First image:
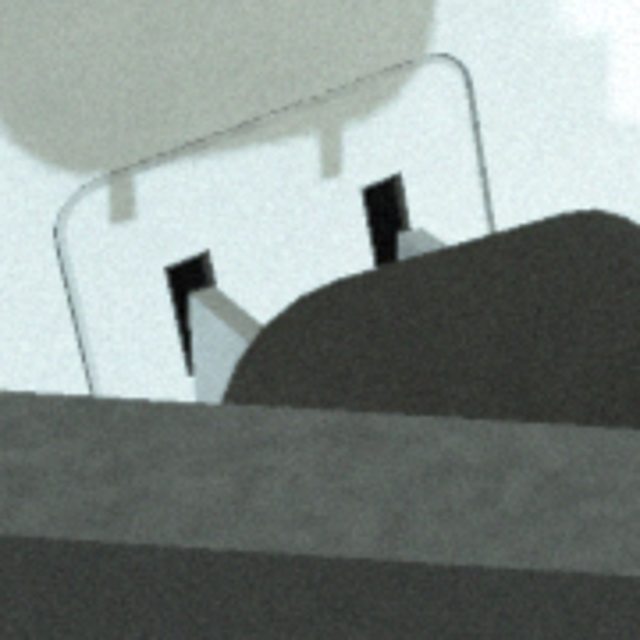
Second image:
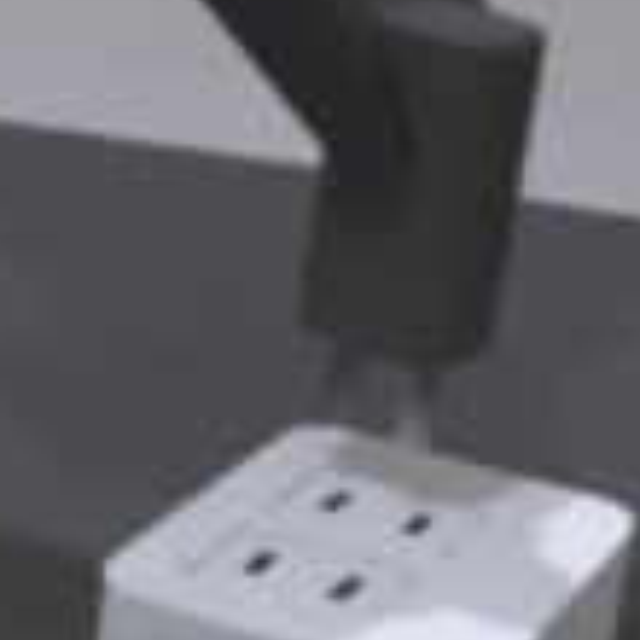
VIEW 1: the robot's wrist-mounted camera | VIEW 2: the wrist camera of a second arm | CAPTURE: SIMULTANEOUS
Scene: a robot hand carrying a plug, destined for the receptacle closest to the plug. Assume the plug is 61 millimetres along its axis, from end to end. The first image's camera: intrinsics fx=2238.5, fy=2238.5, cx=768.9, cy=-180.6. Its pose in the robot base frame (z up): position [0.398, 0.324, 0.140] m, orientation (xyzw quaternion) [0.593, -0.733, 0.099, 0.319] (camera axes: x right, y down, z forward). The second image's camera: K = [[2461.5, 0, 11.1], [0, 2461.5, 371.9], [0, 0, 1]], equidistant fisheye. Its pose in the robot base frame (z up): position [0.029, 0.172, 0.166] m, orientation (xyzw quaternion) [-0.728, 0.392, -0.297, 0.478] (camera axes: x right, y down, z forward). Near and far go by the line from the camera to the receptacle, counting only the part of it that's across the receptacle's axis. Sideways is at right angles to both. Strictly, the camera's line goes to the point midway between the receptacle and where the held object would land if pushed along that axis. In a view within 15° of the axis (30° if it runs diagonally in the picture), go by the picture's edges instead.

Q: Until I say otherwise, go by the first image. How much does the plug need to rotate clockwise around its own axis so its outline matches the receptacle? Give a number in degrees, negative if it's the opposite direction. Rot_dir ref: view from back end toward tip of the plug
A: -9
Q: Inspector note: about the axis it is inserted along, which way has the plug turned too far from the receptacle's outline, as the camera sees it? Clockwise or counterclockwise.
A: clockwise
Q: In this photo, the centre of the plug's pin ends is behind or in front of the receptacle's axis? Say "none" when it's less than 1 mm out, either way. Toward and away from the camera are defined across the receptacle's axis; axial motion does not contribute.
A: in front
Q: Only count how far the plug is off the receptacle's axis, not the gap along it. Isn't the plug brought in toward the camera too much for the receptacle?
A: Yes
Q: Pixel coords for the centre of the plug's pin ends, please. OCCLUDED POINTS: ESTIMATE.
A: (308, 308)
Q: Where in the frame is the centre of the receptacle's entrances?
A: (296, 272)
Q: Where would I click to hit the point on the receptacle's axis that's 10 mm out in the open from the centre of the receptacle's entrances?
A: (370, 340)
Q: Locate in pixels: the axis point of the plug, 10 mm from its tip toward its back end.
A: (397, 378)
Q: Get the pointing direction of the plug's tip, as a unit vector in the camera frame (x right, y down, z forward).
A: [-0.62, -0.20, 0.76]
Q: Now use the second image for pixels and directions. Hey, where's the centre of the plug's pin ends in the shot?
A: (374, 435)
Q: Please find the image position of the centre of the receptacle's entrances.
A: (376, 513)
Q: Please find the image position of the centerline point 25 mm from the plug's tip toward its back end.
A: (403, 269)
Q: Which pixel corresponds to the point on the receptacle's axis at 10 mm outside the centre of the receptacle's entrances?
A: (385, 448)
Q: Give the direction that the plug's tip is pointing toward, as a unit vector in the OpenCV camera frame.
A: [-0.11, 0.92, 0.37]
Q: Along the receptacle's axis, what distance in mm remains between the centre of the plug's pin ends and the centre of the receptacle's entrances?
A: 9.8 mm
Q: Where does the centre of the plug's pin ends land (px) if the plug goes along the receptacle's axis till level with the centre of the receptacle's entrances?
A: (366, 499)
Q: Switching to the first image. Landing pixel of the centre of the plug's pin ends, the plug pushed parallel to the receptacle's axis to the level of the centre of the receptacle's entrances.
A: (238, 242)
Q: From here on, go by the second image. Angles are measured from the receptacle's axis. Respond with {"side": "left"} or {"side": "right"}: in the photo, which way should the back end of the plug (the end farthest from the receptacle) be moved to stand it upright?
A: {"side": "left"}
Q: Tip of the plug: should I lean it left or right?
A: Right.
